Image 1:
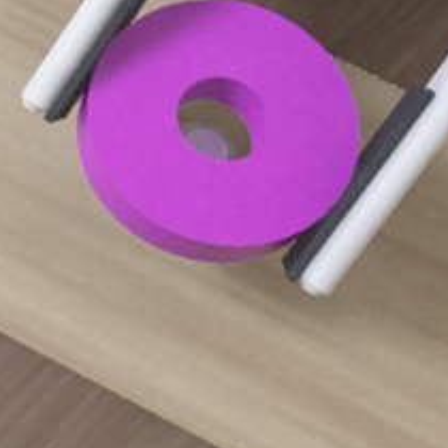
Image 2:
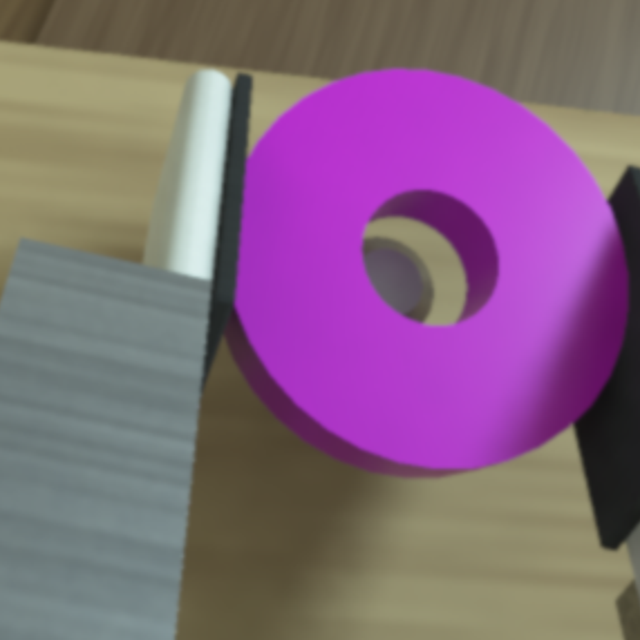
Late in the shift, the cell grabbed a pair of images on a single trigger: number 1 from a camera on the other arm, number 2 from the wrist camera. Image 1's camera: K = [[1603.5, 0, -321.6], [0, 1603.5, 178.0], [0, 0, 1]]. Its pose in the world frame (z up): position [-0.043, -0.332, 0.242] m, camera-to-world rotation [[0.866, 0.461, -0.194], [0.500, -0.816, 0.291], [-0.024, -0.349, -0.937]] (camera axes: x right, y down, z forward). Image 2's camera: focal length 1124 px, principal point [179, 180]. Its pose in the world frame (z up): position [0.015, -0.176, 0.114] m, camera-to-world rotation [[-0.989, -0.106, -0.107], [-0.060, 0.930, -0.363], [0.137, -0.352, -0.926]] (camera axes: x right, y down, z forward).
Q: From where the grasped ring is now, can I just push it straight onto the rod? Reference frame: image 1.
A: Yes. It's lined up and straight, so slide it straight on.
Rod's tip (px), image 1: [203, 150]
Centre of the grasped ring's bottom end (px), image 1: [206, 140]
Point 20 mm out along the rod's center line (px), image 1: [241, 101]
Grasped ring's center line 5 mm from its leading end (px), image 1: [215, 128]
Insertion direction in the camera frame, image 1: [0.02, 0.35, 0.94]
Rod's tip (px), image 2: [388, 282]
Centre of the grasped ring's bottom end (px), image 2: [402, 280]
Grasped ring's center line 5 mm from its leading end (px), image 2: [418, 266]
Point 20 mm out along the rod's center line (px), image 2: [455, 224]
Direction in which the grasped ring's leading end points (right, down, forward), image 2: [-0.14, 0.35, 0.93]
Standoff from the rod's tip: 3 mm
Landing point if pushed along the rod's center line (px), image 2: [393, 287]
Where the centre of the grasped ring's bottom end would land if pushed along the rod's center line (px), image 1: [201, 146]
